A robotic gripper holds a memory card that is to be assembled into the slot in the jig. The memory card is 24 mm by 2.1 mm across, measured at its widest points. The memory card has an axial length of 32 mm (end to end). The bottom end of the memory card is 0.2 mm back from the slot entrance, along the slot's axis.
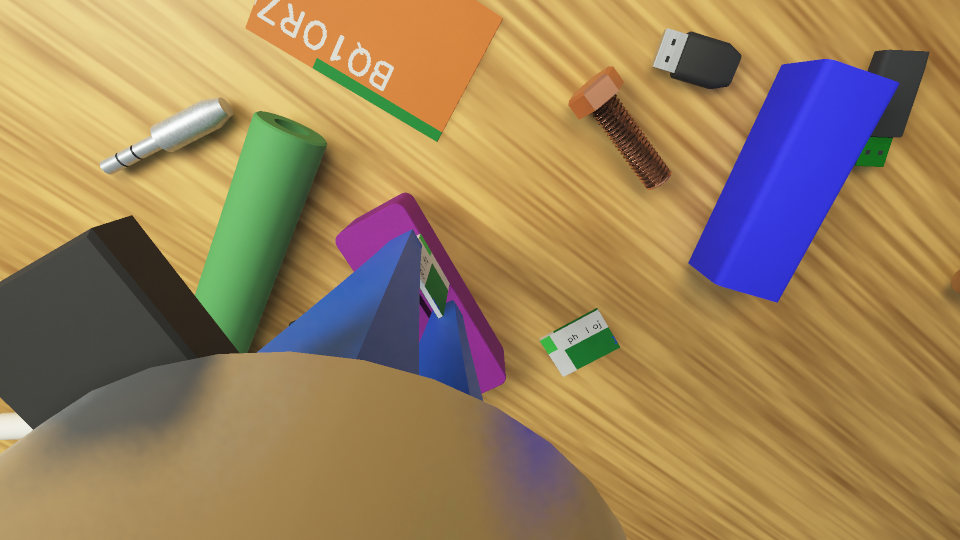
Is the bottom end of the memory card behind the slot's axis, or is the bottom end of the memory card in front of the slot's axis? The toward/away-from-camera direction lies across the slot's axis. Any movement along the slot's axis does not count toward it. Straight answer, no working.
in front

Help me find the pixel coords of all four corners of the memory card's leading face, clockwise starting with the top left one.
(416, 235), (420, 233), (449, 283), (445, 285)

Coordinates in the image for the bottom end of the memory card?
(433, 259)

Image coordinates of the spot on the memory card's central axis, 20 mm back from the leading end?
(427, 277)

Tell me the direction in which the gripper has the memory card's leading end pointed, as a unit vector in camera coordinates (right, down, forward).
[0.00, -0.34, 0.94]

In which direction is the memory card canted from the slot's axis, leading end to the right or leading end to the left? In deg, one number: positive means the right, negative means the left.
0

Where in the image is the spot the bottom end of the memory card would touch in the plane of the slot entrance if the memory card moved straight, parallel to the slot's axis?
(433, 259)

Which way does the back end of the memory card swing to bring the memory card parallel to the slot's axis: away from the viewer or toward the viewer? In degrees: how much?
0 degrees

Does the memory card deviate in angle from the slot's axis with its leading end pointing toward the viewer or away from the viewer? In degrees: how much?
0 degrees

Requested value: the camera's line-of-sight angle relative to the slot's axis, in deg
25

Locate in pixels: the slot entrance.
(420, 300)
